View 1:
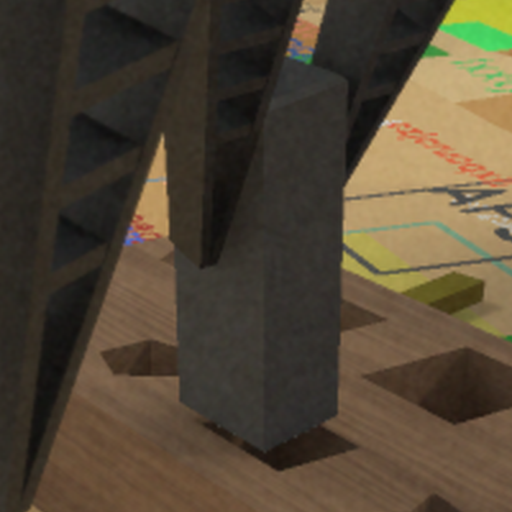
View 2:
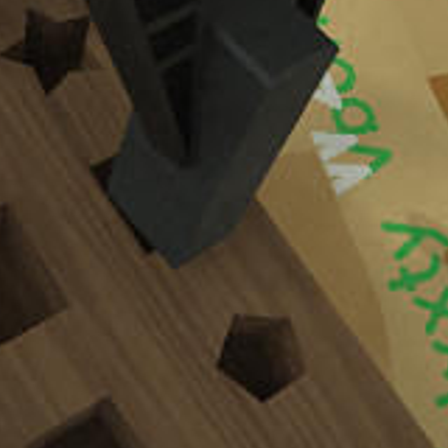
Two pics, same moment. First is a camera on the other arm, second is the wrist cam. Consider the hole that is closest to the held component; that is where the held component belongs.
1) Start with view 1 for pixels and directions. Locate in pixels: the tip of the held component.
(257, 413)
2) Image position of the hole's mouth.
(278, 435)
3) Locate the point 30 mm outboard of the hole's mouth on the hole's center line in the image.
(290, 233)
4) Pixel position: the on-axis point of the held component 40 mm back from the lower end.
(256, 153)
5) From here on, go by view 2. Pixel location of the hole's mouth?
(151, 192)
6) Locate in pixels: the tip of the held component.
(168, 213)
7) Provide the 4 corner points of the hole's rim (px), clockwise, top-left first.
(88, 167), (155, 134), (213, 217), (146, 255)
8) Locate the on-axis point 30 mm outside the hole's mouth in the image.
(183, 108)
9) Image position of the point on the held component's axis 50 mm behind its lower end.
(256, 19)
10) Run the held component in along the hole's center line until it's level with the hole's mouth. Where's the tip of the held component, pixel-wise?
(167, 217)
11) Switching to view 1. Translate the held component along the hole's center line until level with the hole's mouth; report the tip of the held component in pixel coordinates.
(256, 422)
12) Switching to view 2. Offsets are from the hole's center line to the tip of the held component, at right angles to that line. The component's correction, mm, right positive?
-4 mm
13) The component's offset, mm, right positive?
4 mm
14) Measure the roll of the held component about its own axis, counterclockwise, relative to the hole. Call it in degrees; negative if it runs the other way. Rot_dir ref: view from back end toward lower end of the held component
6
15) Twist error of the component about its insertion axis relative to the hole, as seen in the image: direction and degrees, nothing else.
counterclockwise 6°
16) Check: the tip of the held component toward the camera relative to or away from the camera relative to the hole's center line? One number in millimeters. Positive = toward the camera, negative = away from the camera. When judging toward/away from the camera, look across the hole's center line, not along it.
3
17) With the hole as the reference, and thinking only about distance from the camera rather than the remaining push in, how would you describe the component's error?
Closer to the camera than the target
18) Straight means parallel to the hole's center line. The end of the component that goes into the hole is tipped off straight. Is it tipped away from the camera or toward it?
toward
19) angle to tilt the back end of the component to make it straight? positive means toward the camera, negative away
+8°
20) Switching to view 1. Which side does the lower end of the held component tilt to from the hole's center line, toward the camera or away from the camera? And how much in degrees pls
away, 7°
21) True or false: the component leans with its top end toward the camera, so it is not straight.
True
